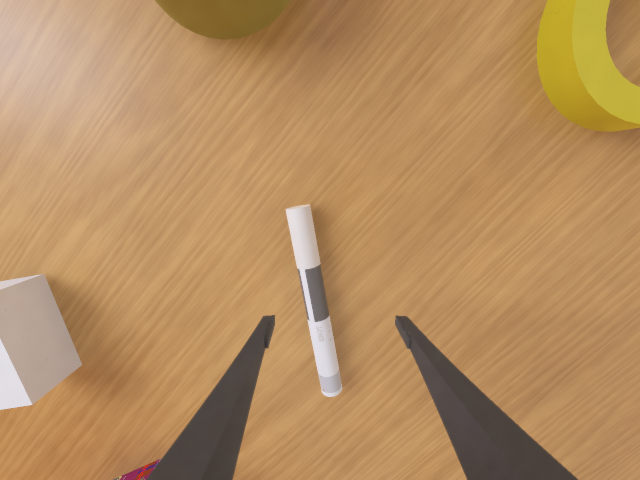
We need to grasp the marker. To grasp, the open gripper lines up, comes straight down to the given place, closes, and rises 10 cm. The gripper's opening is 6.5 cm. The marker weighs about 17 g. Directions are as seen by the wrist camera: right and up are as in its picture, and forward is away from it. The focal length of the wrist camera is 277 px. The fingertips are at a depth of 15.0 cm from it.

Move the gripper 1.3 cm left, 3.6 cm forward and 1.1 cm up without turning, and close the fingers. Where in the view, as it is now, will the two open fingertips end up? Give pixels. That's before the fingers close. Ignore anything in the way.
(264, 286) and (361, 287)

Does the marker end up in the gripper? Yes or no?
No
